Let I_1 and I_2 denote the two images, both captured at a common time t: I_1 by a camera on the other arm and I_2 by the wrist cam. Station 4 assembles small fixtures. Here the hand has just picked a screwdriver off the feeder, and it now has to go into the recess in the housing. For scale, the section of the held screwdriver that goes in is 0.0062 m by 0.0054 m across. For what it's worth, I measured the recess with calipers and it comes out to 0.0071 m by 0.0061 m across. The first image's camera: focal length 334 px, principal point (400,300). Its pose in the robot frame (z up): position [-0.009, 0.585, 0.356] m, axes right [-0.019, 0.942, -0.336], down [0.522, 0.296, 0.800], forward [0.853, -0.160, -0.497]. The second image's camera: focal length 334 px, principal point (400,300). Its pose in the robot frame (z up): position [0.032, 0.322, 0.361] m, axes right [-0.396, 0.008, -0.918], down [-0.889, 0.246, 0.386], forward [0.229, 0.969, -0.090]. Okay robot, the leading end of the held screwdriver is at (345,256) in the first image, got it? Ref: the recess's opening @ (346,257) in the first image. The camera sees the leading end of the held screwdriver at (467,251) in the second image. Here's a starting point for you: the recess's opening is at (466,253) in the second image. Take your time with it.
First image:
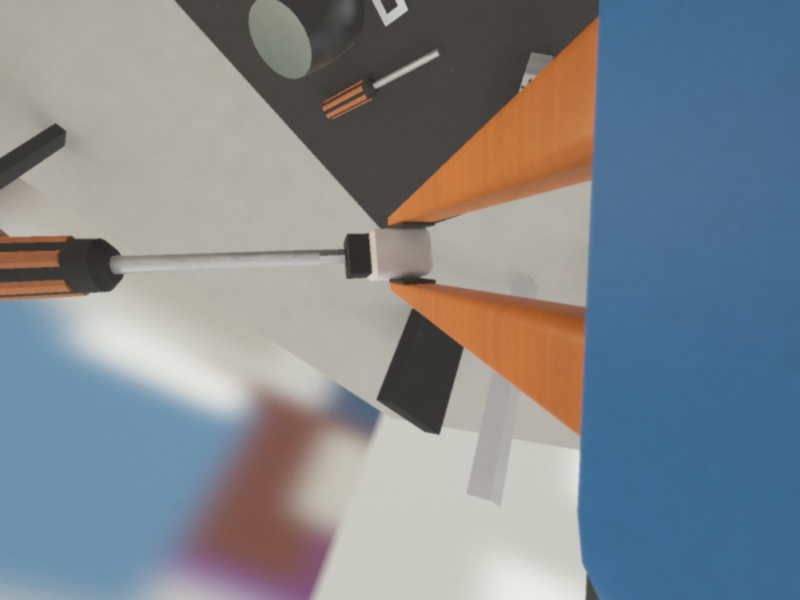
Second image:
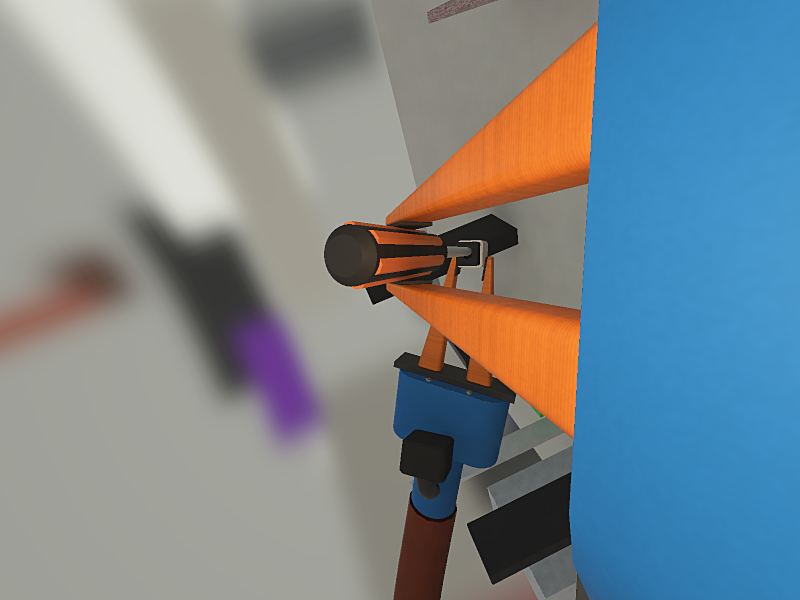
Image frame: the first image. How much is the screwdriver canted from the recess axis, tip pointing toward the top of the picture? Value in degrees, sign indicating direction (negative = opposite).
0
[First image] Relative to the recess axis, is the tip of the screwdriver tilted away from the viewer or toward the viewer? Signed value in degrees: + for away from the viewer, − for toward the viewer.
1
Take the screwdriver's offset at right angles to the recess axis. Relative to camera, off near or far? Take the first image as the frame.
Far
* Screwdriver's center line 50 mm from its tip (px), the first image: (204,261)
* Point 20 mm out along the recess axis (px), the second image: (459,253)
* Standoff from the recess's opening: 0.2 mm
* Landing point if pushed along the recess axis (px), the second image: (467,251)
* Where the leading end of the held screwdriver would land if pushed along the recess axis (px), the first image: (345,256)
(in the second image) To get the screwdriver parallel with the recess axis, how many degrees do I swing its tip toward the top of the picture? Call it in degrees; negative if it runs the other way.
-1
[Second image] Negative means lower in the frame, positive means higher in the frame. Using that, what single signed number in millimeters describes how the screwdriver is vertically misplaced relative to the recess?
+1.7 mm
